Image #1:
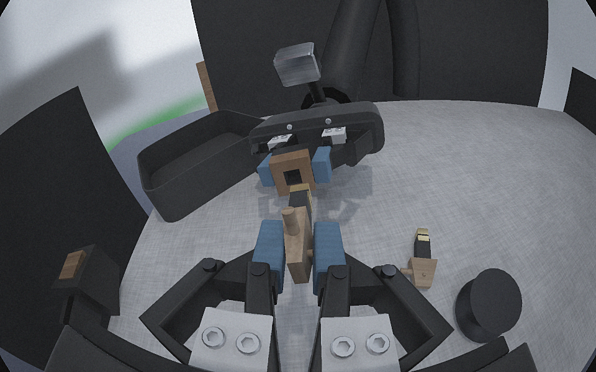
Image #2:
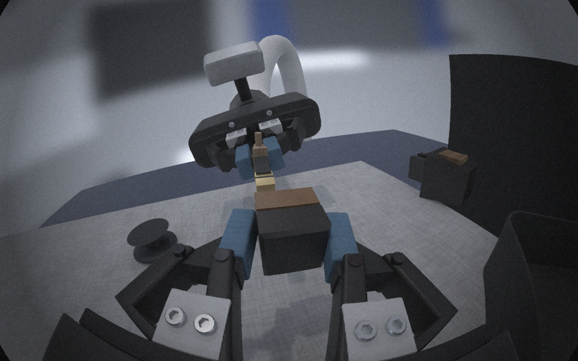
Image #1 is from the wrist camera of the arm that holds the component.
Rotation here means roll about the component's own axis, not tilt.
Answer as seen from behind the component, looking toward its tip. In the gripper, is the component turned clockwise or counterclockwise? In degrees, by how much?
counterclockwise, 13.1 deg

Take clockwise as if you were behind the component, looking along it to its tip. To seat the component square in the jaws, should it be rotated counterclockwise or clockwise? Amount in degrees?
clockwise, 13.1 deg

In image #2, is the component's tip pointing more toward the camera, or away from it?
toward
